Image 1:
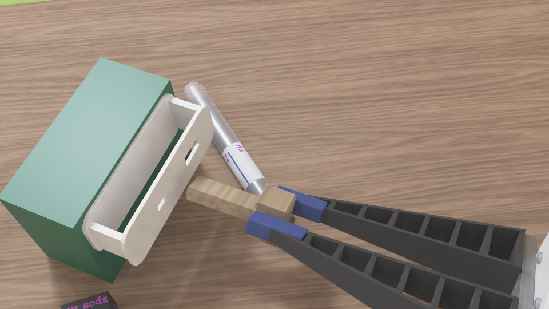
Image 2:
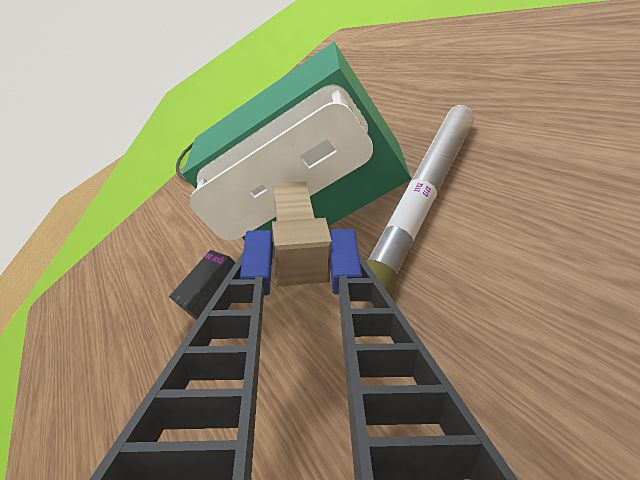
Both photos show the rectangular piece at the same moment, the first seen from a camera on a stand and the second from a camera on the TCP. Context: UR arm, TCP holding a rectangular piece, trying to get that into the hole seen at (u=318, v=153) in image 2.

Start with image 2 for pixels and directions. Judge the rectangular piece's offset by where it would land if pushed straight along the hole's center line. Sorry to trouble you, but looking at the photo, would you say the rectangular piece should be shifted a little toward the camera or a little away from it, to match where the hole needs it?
toward
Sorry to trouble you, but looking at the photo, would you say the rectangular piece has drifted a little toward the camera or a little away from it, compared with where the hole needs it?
away
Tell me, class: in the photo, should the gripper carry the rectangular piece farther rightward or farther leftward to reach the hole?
It should carry it farther rightward.
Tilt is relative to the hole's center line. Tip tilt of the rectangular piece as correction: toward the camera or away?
As correction, the tip should be tilted 3° away from the camera.
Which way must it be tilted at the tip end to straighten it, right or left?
right
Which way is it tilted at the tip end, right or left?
left
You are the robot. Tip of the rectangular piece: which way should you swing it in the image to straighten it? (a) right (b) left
a
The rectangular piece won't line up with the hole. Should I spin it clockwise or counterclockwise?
Spin it 35° counterclockwise.
